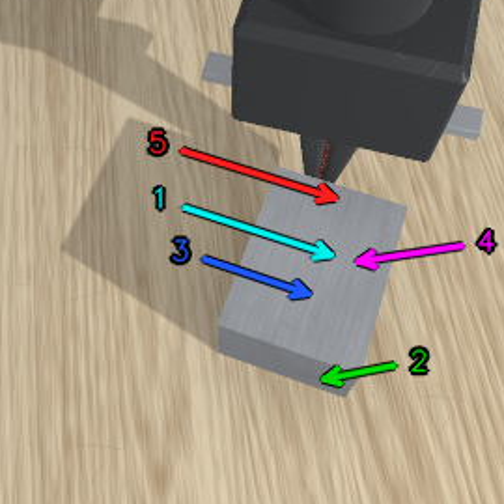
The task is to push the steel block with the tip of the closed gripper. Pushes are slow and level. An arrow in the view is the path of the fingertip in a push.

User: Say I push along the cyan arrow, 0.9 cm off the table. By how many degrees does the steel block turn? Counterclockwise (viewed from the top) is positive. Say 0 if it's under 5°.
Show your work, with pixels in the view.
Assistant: The push goes from (184, 207) to (330, 255).
In the view, it goes mostly right.
The center of mass is at (311, 281). Projected to the push's height, it's at (308, 290).
The push's line passes above the center of mass.
Pushing right, above the center of mass, turns it clockwise.
Answer: -36
